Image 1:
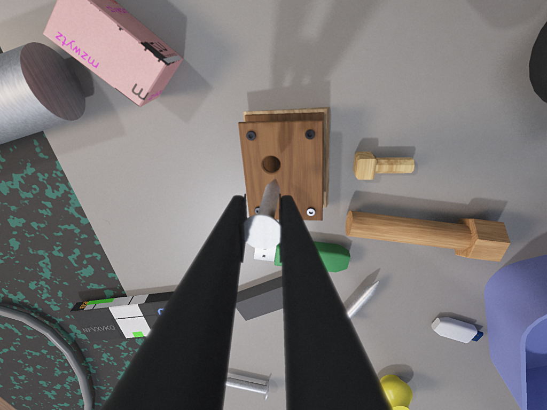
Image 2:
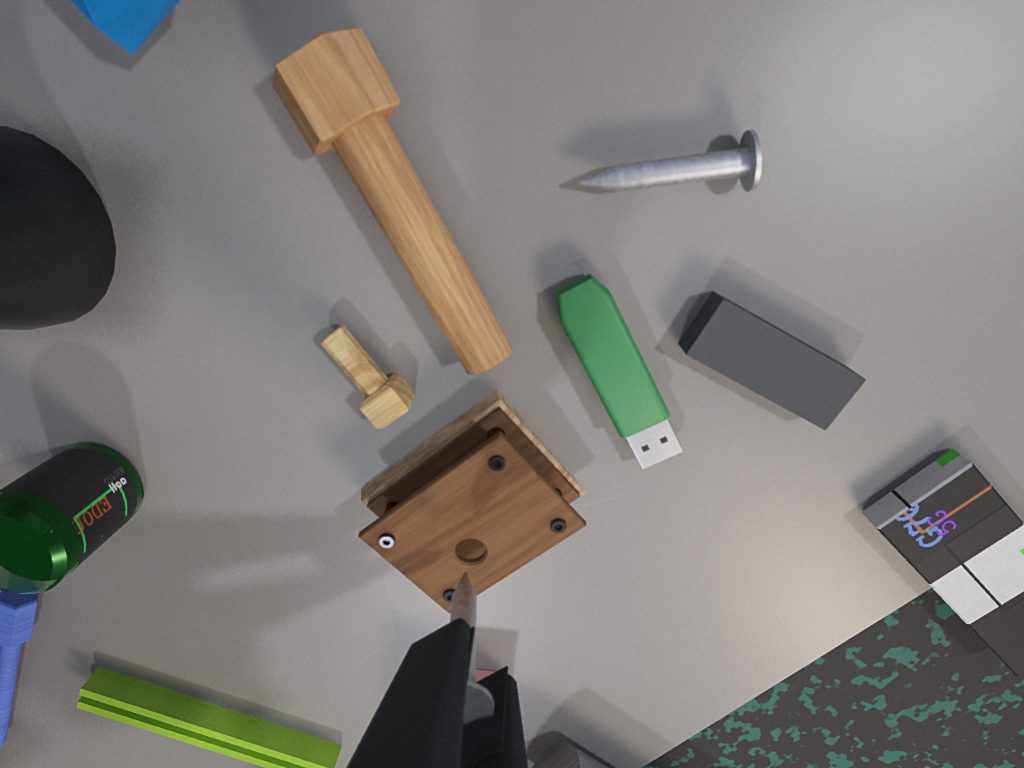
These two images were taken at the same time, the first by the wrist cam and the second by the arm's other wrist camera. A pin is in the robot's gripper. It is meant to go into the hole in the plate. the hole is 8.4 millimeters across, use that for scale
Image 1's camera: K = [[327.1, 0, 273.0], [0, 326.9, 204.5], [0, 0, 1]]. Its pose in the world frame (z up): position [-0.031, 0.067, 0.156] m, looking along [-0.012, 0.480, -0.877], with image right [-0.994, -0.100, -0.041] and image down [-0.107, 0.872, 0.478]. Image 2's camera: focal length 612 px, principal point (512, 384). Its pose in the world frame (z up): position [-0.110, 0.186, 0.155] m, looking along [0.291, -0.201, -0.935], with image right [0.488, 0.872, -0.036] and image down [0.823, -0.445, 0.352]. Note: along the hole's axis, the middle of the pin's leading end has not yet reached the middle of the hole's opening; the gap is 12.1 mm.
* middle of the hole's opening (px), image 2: (470, 552)
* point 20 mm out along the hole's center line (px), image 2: (468, 608)
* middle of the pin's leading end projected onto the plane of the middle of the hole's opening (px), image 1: (279, 168)
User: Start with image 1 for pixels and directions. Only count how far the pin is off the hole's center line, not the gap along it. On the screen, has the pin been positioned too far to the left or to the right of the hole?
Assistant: It has been positioned too far to the right.
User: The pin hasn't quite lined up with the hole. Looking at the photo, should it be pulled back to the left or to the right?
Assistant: It should be pulled back to the left.
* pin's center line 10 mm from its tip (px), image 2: (464, 602)
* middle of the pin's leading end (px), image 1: (275, 179)
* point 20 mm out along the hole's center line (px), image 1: (263, 183)
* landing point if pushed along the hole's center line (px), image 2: (467, 541)
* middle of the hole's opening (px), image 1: (271, 164)
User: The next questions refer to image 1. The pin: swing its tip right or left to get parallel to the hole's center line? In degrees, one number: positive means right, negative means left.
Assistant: 2.4
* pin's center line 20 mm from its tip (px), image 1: (269, 203)
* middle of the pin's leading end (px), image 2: (465, 573)
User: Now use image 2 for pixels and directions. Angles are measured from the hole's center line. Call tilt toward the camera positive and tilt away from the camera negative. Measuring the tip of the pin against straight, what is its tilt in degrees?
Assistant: -2.6°
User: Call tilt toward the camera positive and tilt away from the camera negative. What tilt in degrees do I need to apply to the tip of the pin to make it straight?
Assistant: +2.6°
